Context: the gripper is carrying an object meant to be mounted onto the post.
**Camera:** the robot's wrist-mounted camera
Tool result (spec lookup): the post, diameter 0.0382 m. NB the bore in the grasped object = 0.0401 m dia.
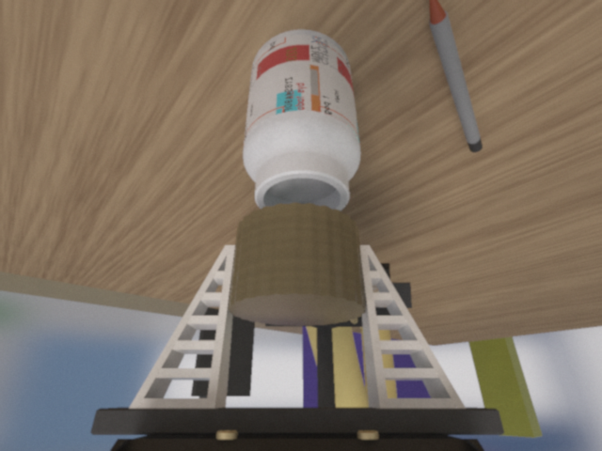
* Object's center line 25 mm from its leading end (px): (297, 300)
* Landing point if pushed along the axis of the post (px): (297, 198)
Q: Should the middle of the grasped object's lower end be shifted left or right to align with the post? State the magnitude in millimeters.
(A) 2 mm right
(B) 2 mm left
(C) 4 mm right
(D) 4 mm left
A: A
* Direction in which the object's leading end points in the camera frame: [0.01, -0.88, 0.48]
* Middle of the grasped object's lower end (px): (297, 234)
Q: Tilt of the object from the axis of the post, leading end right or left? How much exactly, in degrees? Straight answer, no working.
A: Right, 1 deg
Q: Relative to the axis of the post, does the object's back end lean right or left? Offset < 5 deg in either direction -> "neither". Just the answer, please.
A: neither
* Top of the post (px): (302, 201)
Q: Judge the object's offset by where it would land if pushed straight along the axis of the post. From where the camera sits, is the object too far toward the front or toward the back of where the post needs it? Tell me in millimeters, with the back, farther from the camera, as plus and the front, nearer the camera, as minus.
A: -2 mm
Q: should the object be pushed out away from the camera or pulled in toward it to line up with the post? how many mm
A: pushed out away from the camera, 2 mm
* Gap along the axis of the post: 16 mm
